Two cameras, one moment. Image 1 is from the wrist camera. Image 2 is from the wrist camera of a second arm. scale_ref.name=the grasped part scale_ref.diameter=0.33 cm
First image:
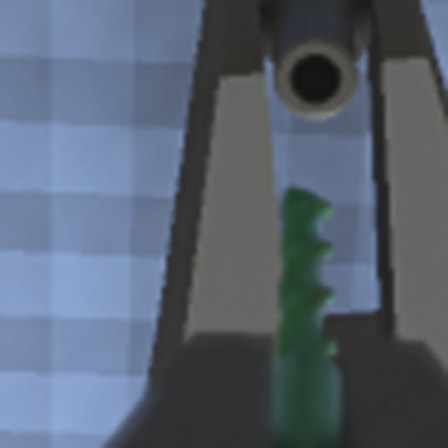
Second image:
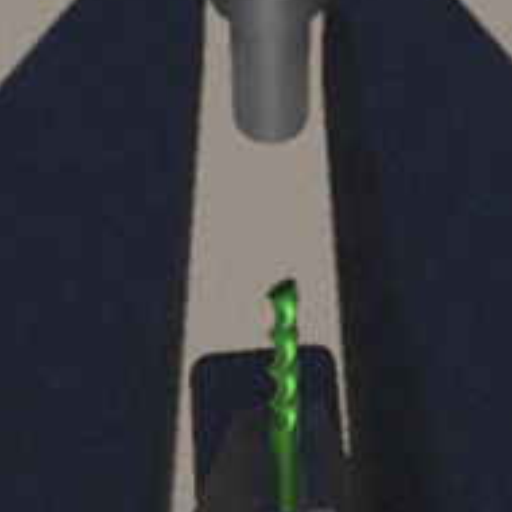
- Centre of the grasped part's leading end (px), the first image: (307, 202)
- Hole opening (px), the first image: (315, 79)
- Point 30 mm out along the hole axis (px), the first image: (319, 204)
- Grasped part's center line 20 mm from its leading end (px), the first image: (306, 309)
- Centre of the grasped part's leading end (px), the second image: (281, 288)
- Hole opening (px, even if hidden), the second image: (271, 114)
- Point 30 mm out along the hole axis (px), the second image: (273, 294)
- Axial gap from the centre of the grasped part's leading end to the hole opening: 27.7 mm
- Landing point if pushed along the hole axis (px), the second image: (280, 120)
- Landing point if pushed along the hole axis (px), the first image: (305, 87)
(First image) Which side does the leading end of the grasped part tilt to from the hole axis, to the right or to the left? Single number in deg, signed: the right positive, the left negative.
0
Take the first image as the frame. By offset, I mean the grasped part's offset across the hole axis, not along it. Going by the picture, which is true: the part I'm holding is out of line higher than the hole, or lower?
lower
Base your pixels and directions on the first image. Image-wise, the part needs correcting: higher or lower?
Higher
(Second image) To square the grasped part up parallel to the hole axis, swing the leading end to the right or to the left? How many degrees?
0 degrees
